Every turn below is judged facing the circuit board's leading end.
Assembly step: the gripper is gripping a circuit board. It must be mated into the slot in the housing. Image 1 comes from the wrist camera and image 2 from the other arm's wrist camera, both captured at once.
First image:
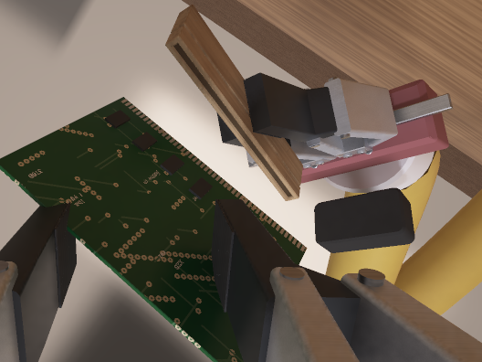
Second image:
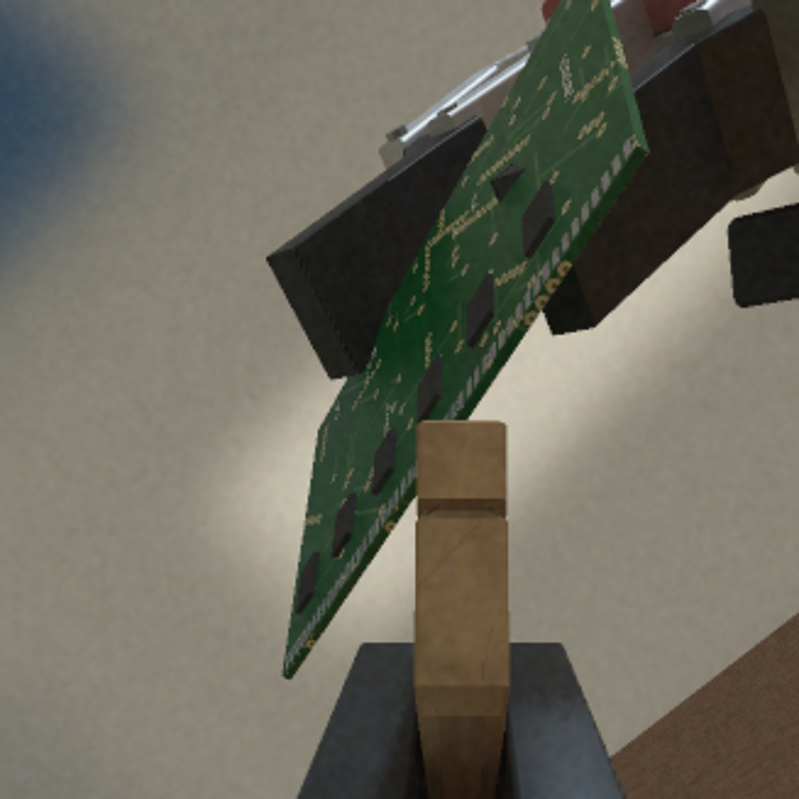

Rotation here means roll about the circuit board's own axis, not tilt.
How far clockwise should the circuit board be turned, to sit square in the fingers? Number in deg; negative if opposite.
27

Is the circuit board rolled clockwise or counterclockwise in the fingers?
Counterclockwise
